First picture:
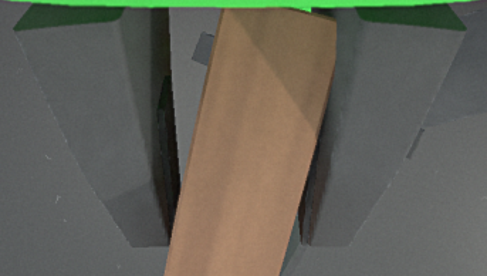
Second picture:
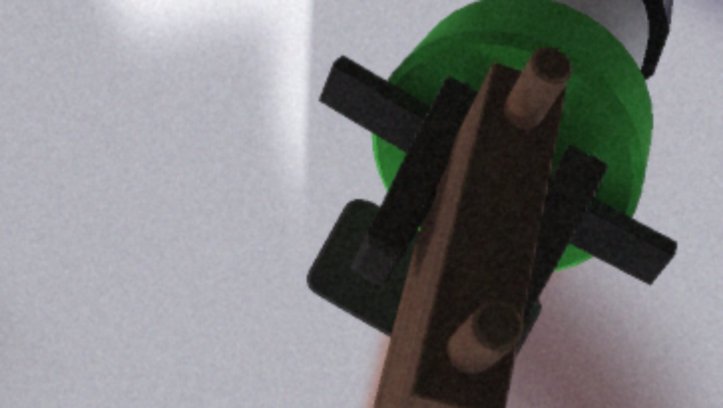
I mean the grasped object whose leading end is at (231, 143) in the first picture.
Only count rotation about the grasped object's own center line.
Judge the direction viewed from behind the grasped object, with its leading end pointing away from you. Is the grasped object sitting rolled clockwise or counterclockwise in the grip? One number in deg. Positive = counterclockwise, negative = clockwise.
-13
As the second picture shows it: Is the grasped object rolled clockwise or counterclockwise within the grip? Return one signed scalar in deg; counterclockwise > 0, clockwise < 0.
13
